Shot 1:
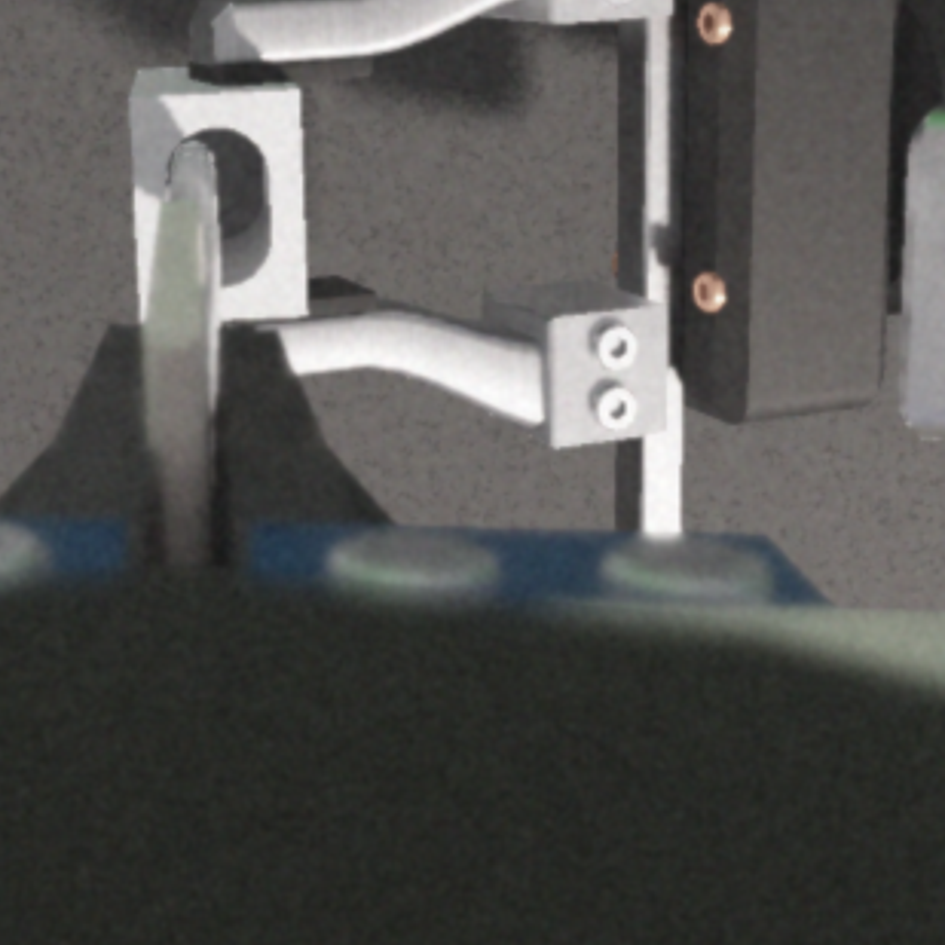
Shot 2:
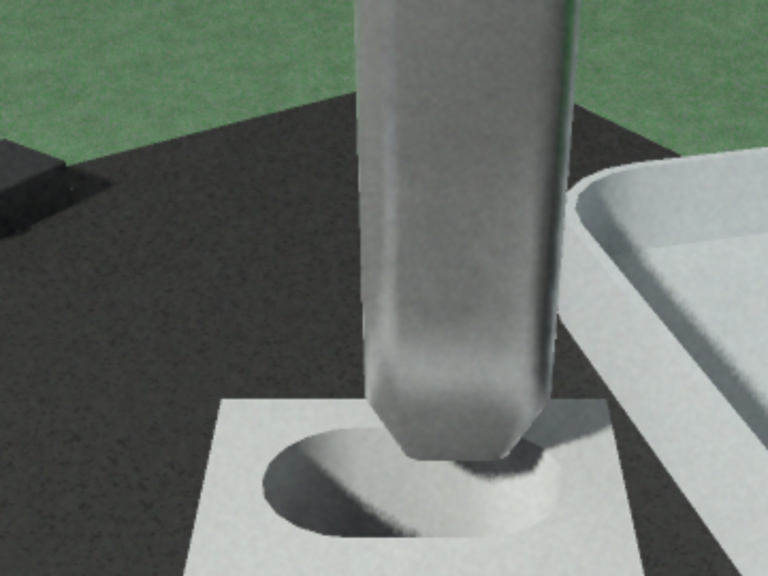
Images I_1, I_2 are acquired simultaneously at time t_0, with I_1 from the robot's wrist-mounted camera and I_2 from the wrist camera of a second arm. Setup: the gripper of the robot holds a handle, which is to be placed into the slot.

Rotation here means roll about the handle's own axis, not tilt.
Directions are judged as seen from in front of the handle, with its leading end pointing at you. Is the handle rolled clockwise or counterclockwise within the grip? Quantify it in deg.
4° clockwise
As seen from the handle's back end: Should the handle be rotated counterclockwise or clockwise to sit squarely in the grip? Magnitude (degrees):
4° clockwise
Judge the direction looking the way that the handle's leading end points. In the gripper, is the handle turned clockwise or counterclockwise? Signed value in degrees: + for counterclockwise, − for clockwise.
4
